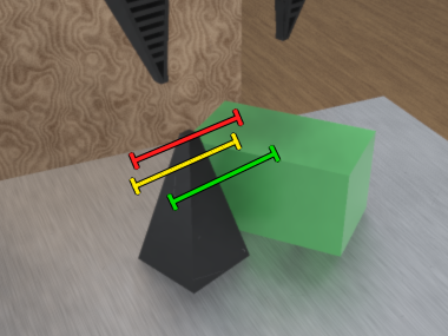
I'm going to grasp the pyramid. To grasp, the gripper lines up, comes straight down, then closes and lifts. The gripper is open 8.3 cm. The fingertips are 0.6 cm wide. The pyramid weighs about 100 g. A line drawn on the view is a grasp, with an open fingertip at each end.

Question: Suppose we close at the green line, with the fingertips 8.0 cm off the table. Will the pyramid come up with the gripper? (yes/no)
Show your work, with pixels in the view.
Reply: Open fingertips: (172, 202) and (274, 153)
Way in: clear.
Between the pads: nothing. They close 2.0 cm to the side of it.
Answer: no
